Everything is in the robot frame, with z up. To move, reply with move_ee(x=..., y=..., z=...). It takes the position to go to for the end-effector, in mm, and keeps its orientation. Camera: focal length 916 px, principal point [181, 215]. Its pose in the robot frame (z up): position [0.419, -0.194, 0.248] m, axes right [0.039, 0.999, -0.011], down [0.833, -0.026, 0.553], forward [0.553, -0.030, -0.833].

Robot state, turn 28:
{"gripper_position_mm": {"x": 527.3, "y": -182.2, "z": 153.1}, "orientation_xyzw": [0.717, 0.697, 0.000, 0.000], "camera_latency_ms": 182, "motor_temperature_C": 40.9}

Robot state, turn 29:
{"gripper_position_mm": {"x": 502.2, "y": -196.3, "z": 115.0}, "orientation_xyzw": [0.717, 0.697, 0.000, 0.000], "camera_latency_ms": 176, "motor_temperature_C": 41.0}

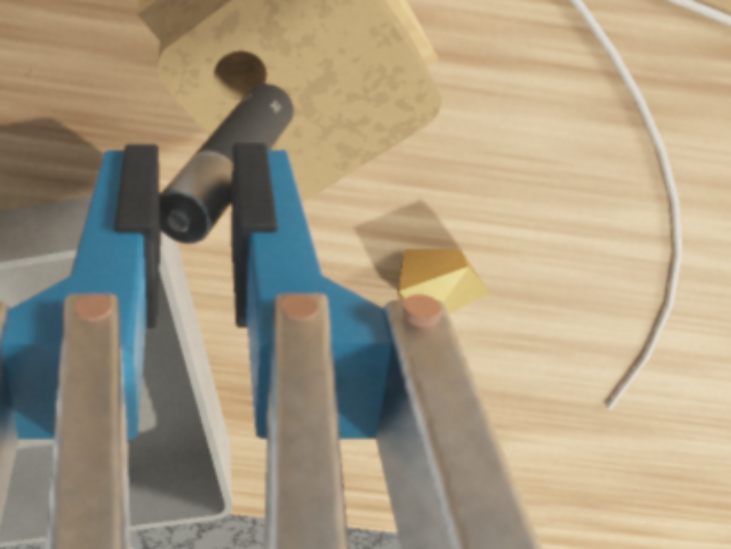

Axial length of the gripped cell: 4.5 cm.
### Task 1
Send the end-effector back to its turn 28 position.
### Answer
move_ee(x=527.3, y=-182.2, z=153.1)
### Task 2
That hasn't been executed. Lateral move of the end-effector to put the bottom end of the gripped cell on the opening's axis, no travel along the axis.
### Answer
move_ee(x=502.5, y=-201.5, z=115.0)
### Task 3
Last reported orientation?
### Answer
[0.717, 0.697, 0.000, 0.000]
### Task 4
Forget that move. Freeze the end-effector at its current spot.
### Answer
move_ee(x=502.2, y=-196.3, z=115.0)
